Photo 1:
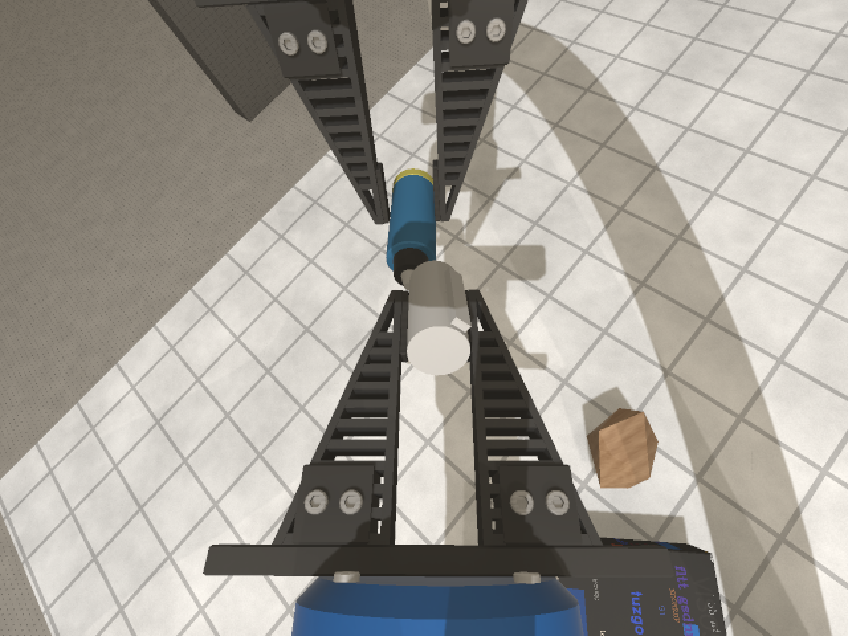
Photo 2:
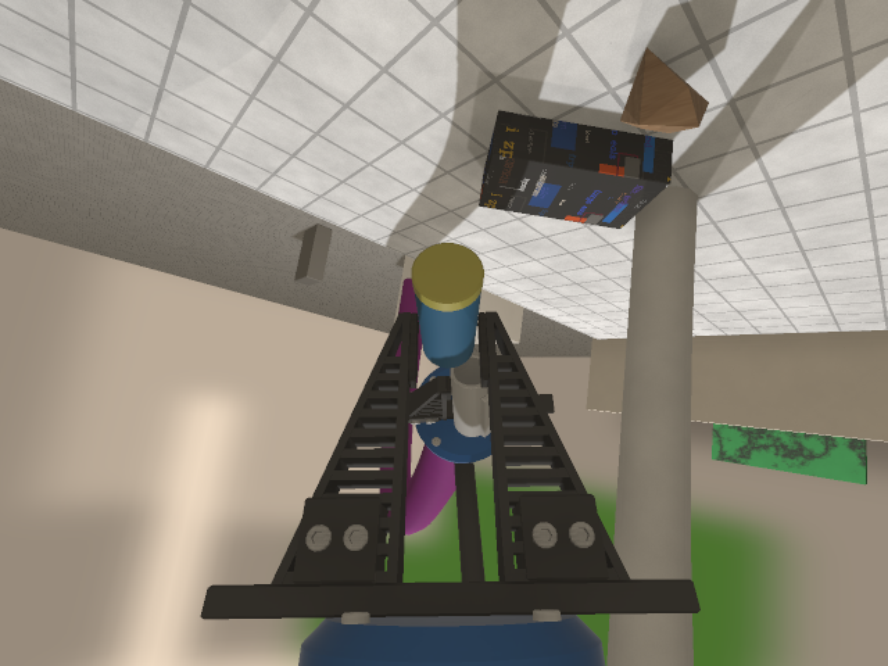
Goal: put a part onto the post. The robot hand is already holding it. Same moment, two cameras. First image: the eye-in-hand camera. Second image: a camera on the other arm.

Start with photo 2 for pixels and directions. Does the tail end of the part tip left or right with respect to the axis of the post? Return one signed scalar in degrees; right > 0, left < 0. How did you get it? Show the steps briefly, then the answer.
Leading end at [471, 371]
30 mm back along its center line: [472, 412]
If it were straight, that would be at [468, 394]
The difference has a component of 4.5 px right
At about 2.23 px/mm, that's 4.5 / 2.23 = 2.0 mm
Its tail end leans asin(2.0 / 30) = 4° that way, so its leading end points left
Final answer: +4

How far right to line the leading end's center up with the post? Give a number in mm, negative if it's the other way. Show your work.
Leading end at [471, 371], post at [448, 358]
Gap along the axis ≈ 2.6 mm
Pushed straight on, it lands at [471, 368]
Its miss has a component of 23.6 px right
Scale that way ≈ 2.59 px/mm
Offset = 23.6 / 2.59 = 9.1 mm
Final answer: -9.1

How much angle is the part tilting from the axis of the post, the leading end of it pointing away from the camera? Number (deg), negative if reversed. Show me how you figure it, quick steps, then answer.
Leading end at [471, 371]
30 mm back along its center line: [472, 412]
If it were straight, that would be at [468, 394]
The difference has a component of 19.1 px towards the camera
At about 2.16 px/mm, that's 19.1 / 2.16 = 8.8 mm
Its tail end leans asin(8.8 / 30) = 17° that way, so its leading end points away from the camera
Final answer: +17

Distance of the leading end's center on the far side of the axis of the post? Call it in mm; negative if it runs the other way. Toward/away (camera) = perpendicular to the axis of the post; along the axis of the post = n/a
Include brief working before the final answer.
Photo 2: leading end at [471, 371], post at [448, 358]
Photo 1: leading end at [434, 282], post at [409, 286]
Let g be the gap along the axis, d the offset away from photo 2's camera, and s the offset to the right in photo 2
s ≈ 9.1 mm
In photo 2 it looks 5.1 mm out along the axis: 0.38 g - 0.92 d + 0.07 s = 5.1
In photo 1 it looks -1.8 mm out along the axis: 0.74 g + 0.66 d - 0.14 s = -1.8
Solving: g = 2.6 mm, d = -3.8 mm
Final answer: -3.8
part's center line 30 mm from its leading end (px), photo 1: [437, 336]
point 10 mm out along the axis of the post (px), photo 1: [408, 308]
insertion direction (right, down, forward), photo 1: [0.00, -0.80, 0.59]
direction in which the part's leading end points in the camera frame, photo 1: [-0.02, -0.59, 0.81]
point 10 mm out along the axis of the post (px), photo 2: [448, 367]
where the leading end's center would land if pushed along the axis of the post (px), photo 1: [434, 276]
